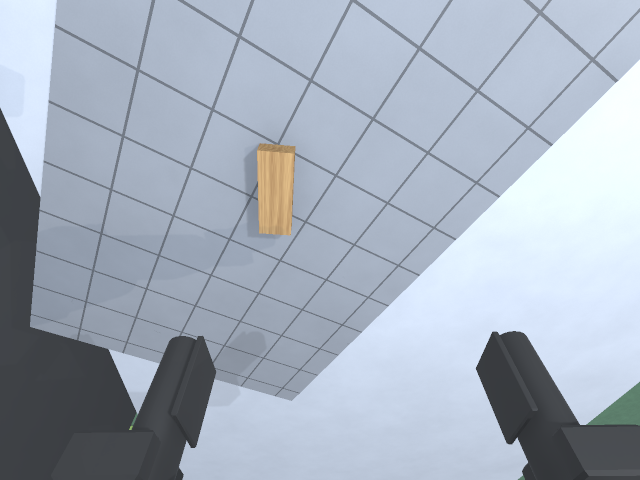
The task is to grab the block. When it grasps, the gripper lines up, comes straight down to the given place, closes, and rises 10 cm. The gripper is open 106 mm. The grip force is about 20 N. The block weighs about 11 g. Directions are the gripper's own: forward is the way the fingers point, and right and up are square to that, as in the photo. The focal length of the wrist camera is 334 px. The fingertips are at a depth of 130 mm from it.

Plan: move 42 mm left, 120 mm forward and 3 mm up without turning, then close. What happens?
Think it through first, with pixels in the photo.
Open fingertips: [194, 196] and [351, 194]
Their height above the table: 15 mm
Way in: clear.
Between the pads: nothing. They close 2 mm short of it.
Answer: The fingers miss it, and close on air.

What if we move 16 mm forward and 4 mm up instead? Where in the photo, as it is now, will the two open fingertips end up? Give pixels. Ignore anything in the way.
[218, 315] and [470, 311]

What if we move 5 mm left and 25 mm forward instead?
[214, 305] and [450, 302]
